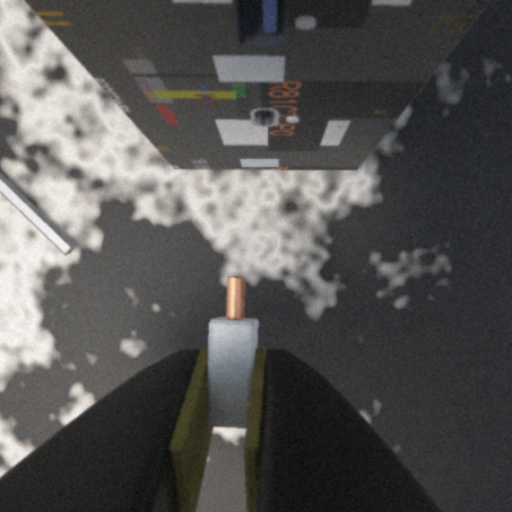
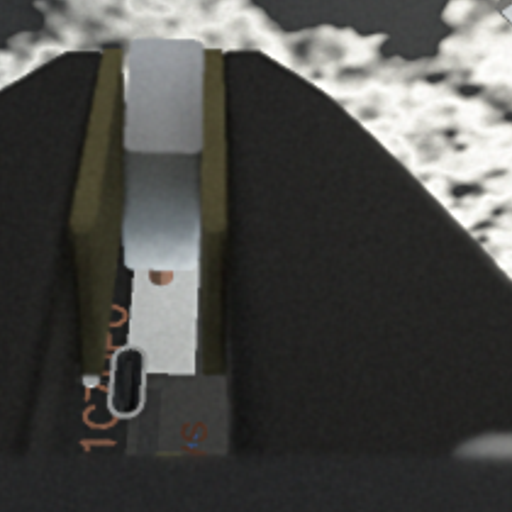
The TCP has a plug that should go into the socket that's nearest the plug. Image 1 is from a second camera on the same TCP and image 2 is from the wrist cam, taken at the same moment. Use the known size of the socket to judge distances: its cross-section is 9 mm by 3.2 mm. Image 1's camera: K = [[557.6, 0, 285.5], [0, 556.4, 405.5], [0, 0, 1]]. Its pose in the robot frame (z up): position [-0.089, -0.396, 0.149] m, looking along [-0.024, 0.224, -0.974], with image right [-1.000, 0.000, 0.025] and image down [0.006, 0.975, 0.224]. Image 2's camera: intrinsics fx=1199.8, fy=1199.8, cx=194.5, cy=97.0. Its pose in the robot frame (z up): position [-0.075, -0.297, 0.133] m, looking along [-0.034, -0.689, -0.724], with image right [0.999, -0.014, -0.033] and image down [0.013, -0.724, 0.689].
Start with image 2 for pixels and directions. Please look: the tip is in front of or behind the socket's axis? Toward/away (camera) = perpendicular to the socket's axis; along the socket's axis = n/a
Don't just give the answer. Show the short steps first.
Image 2: tip at (161,254), socket at (127,380)
Image 1: tip at (236,277), socket at (264,118)
Let g be the gap along the axis, d the offset away from image 2's camera, and s the offset to the right in image 2
s ≈ 4.8 mm
In image 2 it looks 12.5 mm out along the axis: 0.55 g + 0.83 d - 0.02 s = 12.5
In image 1 it looks 23.8 mm out along the axis: 0.97 g + 0.25 d + 0.03 s = 23.8
Solving: g = 24.7 mm, d = -1.2 mm
Final answer: in front
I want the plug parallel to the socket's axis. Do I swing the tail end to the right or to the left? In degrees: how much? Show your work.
Tip at (161,254)
20 mm back along its center line: (164,125)
If it were straight, that would be at (154,120)
The difference has a component of 9.5 px to the right
At about 10.65 px/mm, that's 9.5 / 10.65 = 0.9 mm
Its tail end leans asin(0.9 / 20) = 3° that way, so its tip points to the left
Final answer: 3° left
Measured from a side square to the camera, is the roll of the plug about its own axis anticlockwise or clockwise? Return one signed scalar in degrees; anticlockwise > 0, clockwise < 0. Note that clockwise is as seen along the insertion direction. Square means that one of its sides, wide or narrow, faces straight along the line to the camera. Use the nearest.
-1
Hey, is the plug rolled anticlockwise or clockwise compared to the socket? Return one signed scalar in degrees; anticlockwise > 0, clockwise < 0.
1
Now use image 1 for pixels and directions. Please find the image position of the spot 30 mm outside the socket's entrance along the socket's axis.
(266,308)
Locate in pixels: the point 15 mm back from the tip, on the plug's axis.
(233,365)
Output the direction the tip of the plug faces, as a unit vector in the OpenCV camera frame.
[0.05, -0.98, -0.19]
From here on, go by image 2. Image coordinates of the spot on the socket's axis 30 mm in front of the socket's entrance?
(112,217)
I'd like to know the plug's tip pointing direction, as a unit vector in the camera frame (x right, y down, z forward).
[-0.03, 0.70, 0.71]
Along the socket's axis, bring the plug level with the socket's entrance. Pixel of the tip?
(168,385)
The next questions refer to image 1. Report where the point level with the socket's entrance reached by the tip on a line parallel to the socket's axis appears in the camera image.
(233,116)
